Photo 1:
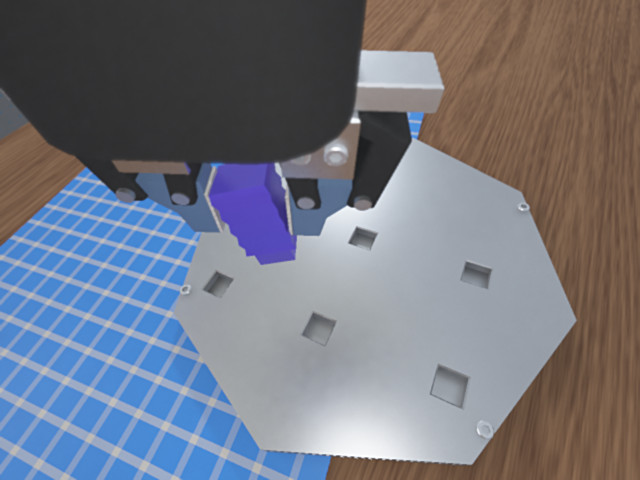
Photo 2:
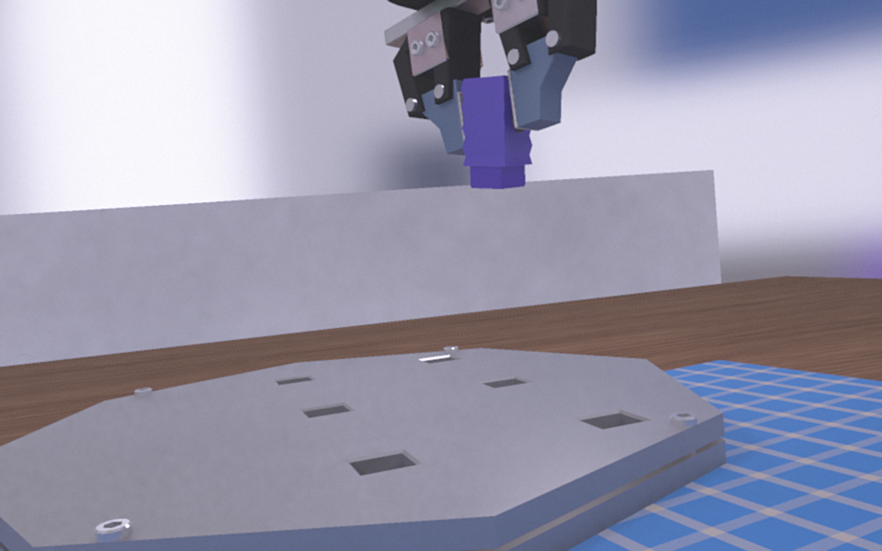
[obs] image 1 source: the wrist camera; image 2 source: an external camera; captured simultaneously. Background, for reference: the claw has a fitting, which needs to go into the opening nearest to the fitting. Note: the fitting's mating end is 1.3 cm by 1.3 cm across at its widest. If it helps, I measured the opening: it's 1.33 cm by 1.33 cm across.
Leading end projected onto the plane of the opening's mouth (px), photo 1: (304, 320)
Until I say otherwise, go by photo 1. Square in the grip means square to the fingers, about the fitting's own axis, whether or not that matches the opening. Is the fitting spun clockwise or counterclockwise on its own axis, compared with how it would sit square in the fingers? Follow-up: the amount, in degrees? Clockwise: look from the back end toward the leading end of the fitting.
Counterclockwise, 2°
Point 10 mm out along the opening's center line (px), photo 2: (502, 353)
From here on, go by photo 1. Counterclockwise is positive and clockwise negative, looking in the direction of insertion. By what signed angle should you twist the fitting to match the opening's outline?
-27°
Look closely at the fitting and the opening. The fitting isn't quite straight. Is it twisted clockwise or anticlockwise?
anticlockwise
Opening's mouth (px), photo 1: (318, 327)
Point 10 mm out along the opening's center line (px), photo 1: (316, 320)
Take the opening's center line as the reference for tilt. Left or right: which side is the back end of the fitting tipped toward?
Left
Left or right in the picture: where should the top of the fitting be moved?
Right
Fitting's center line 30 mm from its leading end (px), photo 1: (247, 188)
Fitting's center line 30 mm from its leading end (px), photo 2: (496, 94)
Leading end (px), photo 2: (497, 187)
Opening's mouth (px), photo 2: (505, 381)
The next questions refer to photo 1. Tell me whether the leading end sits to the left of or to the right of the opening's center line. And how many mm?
Left, 5.8 mm
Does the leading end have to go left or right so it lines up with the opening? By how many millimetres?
Right, 5.8 mm
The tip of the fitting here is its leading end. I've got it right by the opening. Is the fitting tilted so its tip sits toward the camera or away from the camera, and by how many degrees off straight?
Tip toward the camera, 6°
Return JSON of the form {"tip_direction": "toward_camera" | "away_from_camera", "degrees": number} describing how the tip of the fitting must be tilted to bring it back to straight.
{"tip_direction": "away_from_camera", "degrees": 6}
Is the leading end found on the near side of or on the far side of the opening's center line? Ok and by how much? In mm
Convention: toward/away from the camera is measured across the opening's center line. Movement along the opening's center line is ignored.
Far side, 6.4 mm
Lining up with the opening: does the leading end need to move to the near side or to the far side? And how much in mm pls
Near side, 6.4 mm
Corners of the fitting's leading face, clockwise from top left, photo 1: (265, 238), (296, 233), (295, 260), (262, 265)
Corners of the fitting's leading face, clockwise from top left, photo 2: (471, 188), (495, 185), (524, 186), (501, 189)
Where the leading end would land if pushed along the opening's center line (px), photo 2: (514, 385)
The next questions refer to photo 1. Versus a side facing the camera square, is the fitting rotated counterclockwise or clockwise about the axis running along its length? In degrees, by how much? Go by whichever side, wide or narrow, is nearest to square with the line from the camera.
Clockwise, 26°
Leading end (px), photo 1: (279, 248)
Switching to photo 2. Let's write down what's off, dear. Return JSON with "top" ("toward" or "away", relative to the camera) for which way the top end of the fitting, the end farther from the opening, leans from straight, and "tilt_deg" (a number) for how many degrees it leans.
{"top": "toward", "tilt_deg": 8}
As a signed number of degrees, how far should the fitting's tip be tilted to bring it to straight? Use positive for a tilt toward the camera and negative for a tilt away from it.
+8°
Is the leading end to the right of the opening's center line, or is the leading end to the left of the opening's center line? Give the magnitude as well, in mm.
Right, 3.0 mm
